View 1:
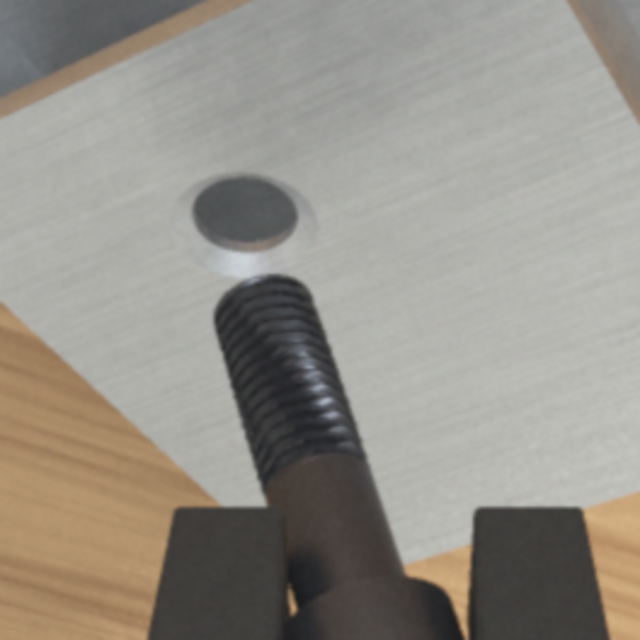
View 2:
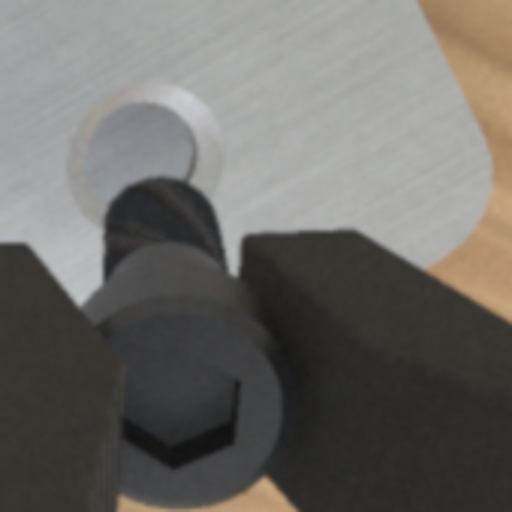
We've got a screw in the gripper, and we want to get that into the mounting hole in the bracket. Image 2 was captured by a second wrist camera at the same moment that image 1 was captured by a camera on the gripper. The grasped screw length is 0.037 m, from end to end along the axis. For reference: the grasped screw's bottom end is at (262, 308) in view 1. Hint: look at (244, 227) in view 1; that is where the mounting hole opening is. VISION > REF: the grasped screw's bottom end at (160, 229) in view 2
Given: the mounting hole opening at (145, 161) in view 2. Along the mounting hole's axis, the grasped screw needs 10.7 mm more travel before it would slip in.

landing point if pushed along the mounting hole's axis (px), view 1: (267, 206)
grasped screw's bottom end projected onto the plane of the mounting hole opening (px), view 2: (118, 192)
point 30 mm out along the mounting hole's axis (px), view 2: (286, 271)
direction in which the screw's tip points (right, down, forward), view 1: [-0.27, -0.79, 0.55]
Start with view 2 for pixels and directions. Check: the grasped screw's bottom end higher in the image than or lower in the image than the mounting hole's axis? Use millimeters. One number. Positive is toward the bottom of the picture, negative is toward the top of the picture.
2.3
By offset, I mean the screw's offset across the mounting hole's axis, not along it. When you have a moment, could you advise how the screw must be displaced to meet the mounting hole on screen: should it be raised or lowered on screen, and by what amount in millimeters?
Raised, 2.3 mm
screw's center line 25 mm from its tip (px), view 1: (346, 574)
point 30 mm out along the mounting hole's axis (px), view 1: (227, 536)
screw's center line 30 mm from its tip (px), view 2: (173, 365)
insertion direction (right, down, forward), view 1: [-0.01, -0.82, 0.57]
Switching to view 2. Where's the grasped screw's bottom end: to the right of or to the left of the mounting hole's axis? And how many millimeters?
left, 1.9 mm
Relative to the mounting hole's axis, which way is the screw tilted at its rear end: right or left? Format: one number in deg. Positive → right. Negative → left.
-15
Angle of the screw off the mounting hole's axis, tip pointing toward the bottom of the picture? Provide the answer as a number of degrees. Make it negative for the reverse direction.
-1
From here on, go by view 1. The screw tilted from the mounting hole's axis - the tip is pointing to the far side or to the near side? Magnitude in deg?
far side, 2°
